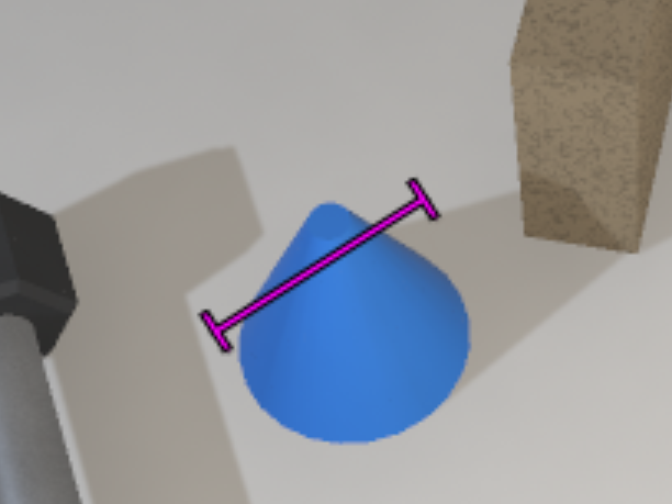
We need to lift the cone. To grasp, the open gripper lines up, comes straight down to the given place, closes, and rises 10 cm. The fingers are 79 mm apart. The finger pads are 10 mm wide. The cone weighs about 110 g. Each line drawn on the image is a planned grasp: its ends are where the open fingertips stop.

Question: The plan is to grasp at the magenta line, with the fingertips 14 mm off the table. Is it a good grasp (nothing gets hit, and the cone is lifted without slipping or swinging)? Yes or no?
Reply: No
